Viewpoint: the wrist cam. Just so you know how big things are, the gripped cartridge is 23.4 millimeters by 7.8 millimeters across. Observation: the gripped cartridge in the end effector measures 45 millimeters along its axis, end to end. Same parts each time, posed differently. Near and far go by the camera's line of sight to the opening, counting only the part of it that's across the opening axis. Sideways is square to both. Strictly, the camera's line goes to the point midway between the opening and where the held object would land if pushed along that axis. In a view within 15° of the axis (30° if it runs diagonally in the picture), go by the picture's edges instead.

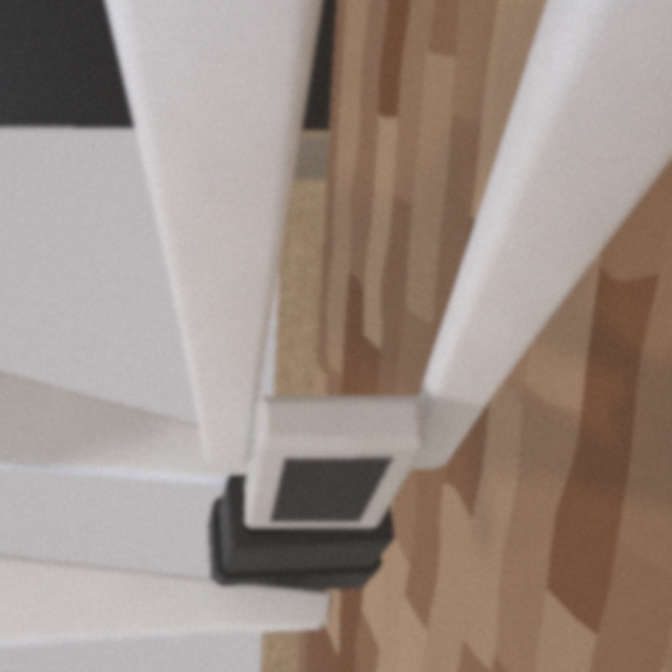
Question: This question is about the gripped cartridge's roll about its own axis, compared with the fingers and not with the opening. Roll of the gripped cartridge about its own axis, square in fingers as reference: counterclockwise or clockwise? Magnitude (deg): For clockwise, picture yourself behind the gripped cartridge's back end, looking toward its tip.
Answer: 0.0°
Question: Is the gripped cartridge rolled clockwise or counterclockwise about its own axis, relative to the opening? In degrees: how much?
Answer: Clockwise, 2.9°
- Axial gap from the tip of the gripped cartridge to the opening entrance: 0.8 mm

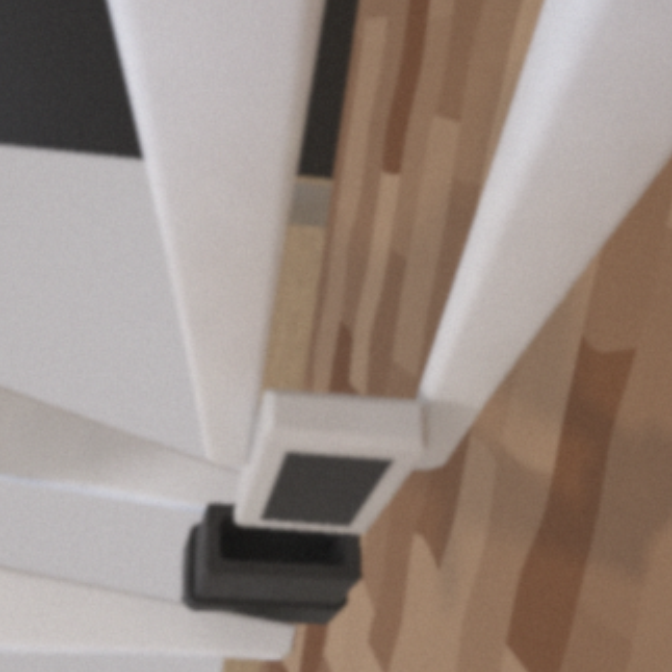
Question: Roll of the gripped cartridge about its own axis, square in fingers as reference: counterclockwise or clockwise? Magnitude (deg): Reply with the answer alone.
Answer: Clockwise, 3.8°
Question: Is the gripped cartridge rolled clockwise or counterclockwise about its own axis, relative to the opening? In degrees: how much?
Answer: Clockwise, 2.2°
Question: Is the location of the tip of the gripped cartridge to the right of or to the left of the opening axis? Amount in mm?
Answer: Right, 1.1 mm
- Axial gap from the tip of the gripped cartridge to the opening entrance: 10.4 mm

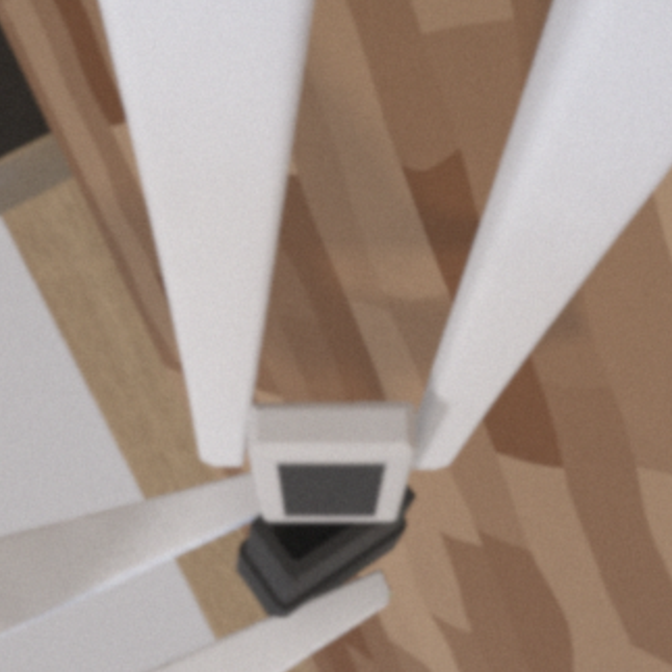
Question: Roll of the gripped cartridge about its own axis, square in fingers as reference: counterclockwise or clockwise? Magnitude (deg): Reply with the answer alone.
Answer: Clockwise, 1.6°
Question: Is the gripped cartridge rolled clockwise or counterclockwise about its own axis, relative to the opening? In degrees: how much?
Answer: Clockwise, 35.9°
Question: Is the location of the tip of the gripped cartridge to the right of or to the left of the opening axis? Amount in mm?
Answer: Left, 1.3 mm
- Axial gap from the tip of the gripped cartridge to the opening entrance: 8.4 mm

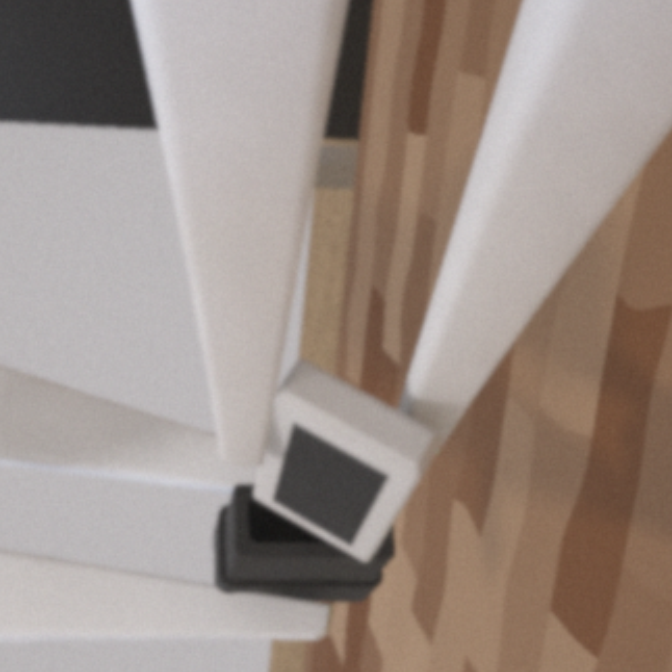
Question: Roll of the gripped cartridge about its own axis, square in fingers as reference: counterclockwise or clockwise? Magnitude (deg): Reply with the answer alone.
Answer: Clockwise, 31.8°
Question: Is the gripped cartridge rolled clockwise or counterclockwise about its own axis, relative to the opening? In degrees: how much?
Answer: Clockwise, 31.8°
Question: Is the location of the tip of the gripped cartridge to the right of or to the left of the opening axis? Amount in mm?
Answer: Right, 0.2 mm
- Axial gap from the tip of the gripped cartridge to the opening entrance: 5.1 mm

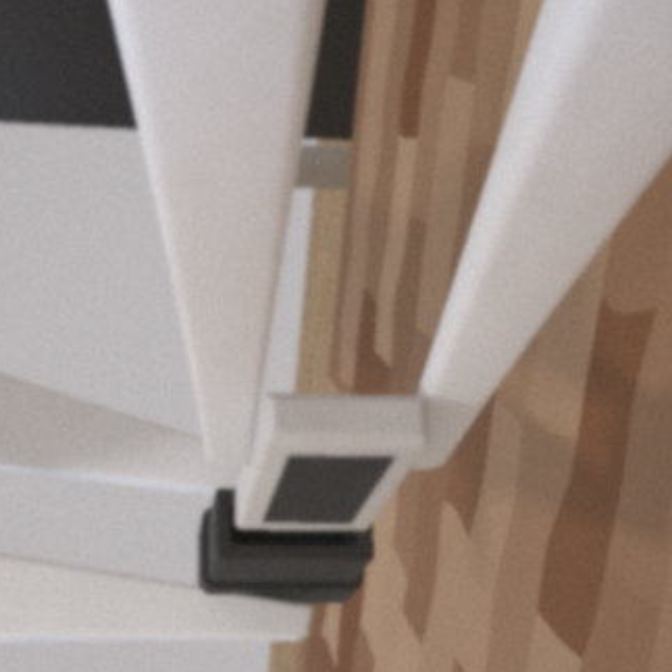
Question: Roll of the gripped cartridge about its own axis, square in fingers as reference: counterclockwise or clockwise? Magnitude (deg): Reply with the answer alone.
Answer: 0.0°
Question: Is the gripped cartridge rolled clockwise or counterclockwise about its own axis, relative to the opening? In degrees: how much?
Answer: 0.0°
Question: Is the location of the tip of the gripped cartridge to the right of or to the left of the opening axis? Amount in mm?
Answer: 0.0 mm
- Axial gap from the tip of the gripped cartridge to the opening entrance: 8.3 mm

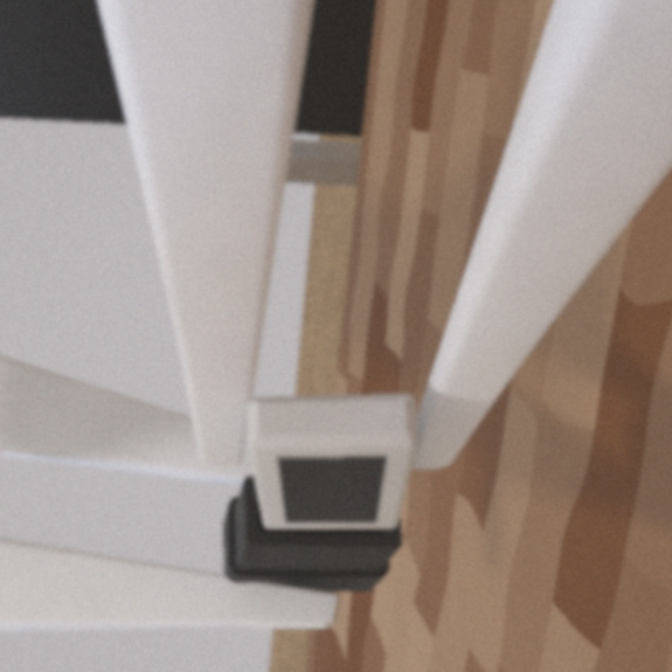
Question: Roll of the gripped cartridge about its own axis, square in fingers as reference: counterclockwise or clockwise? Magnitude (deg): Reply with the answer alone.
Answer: Clockwise, 1.4°
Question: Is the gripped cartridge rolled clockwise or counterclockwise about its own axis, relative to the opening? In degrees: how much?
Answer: Clockwise, 1.5°
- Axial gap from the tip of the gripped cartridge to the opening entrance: 8.4 mm

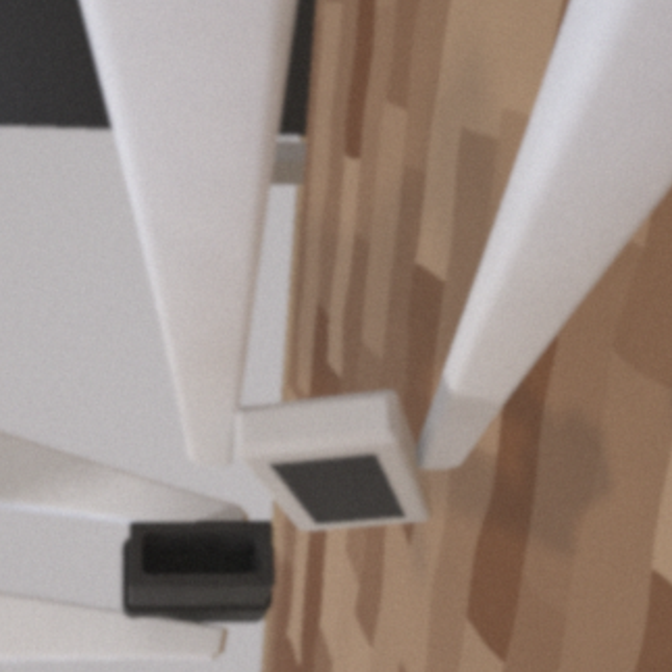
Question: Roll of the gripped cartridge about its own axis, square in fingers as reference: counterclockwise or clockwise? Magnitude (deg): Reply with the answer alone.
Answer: Counterclockwise, 0.1°
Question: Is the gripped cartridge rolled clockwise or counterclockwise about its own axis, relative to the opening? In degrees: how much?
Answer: Clockwise, 1.2°
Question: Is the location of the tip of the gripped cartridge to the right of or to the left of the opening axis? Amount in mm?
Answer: Right, 23.7 mm
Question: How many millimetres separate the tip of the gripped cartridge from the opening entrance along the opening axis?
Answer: Can't tell exactly when looking along the axis: roughly 11 to 34 mm. A side view would help.

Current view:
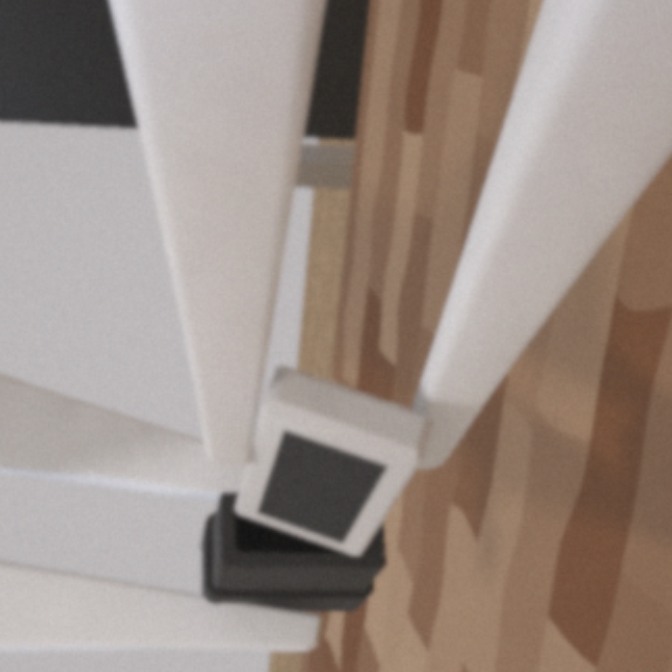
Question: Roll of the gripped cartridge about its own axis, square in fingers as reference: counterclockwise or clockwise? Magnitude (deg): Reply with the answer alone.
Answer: Clockwise, 20.1°
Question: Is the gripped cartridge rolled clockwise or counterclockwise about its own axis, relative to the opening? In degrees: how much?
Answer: Clockwise, 20.1°
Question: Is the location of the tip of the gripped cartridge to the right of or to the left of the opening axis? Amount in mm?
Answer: Left, 1.0 mm
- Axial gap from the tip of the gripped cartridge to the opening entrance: 0.4 mm
